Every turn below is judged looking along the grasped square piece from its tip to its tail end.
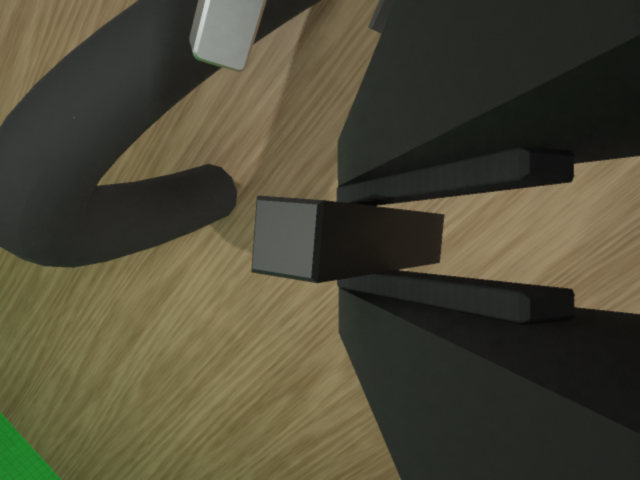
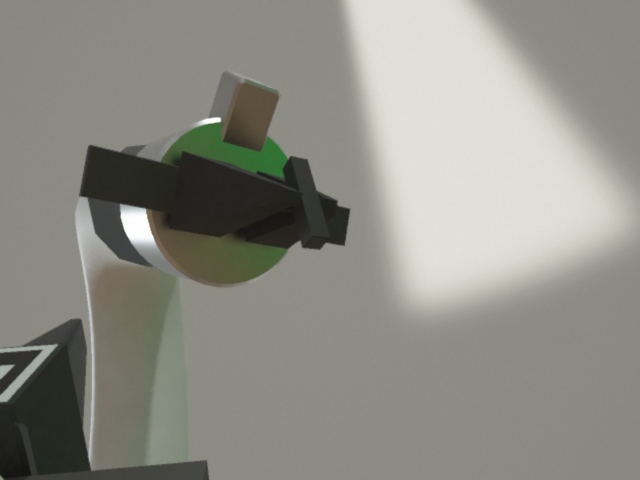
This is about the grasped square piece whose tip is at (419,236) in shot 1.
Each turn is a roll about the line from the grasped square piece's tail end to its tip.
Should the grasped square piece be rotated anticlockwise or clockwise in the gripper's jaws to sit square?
Clockwise

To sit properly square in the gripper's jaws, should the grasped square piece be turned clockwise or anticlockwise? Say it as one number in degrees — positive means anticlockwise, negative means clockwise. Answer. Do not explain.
-6
